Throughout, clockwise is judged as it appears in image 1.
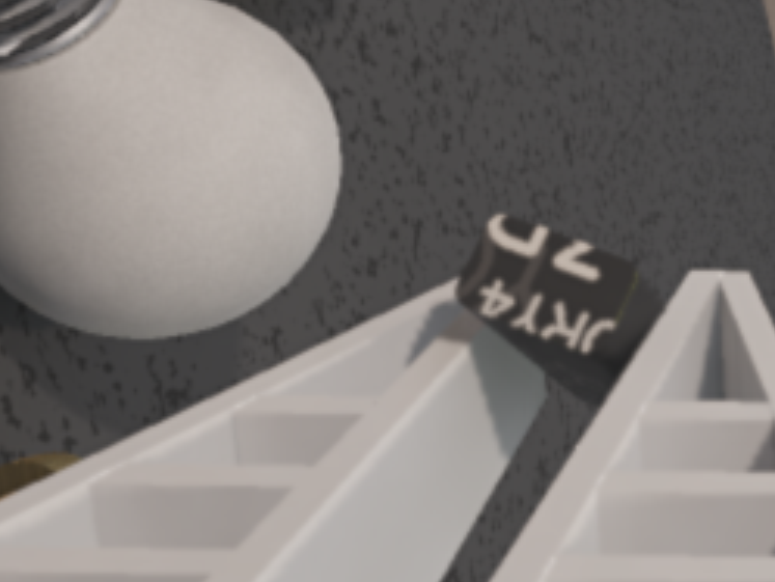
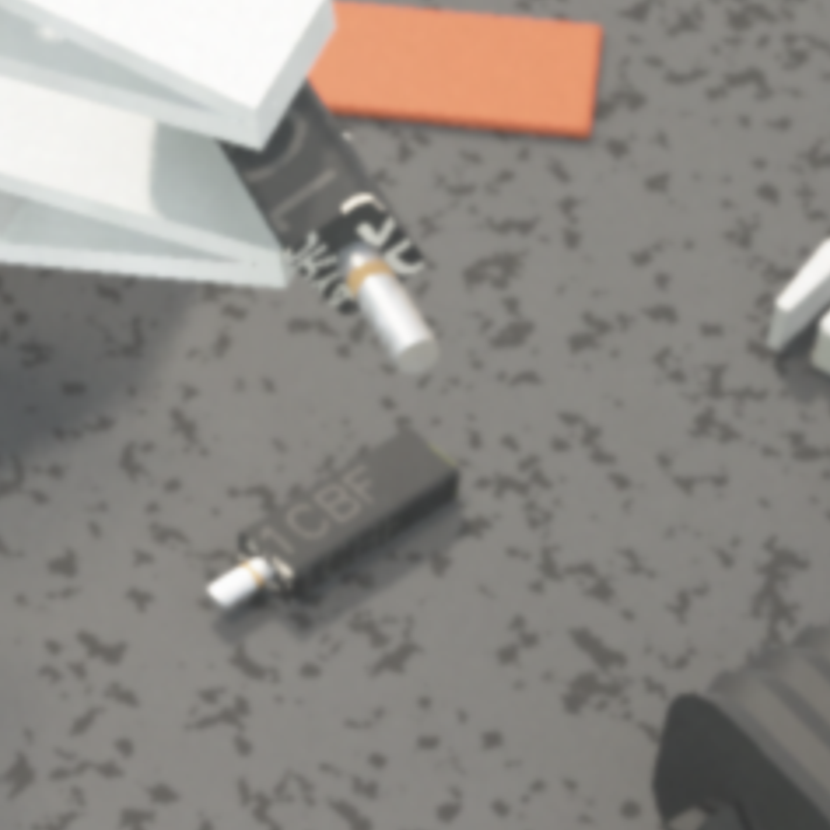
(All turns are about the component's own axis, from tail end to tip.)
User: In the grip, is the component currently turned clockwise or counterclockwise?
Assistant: Clockwise
